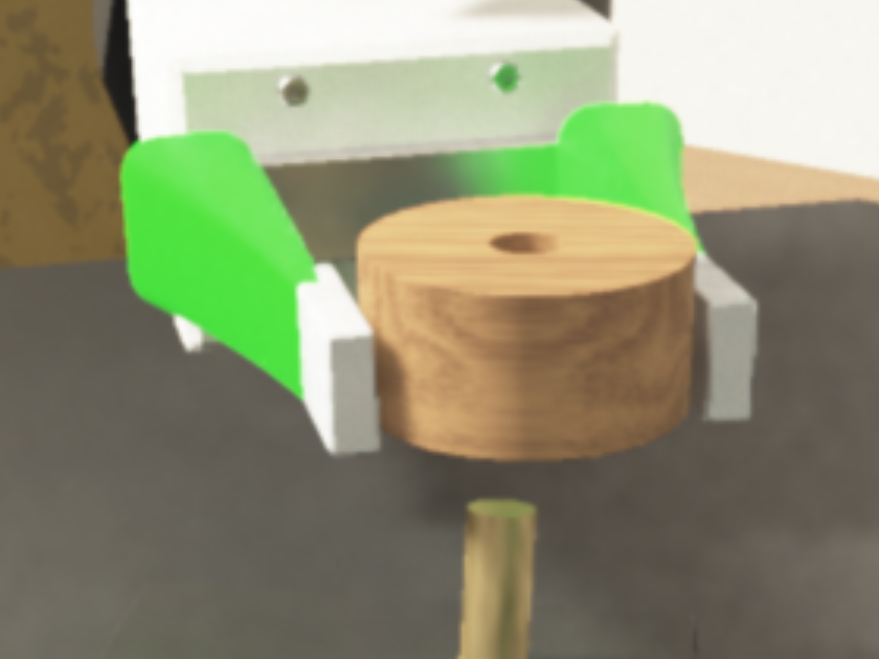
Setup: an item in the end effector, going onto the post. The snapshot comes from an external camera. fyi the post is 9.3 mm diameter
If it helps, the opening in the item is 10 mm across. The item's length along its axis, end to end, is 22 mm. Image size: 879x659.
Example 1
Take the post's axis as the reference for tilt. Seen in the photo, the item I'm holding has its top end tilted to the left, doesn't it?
Yes
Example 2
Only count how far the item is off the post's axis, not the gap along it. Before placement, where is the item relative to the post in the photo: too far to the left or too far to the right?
It's too far to the right.
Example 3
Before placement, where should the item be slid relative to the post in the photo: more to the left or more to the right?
It should be slid more to the left.
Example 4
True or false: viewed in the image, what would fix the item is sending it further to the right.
False
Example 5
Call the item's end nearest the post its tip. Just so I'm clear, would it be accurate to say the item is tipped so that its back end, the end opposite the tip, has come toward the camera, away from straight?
Yes
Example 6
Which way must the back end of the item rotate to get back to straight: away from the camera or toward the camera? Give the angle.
Away from the camera, 8°
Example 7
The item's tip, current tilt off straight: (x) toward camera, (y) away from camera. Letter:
y
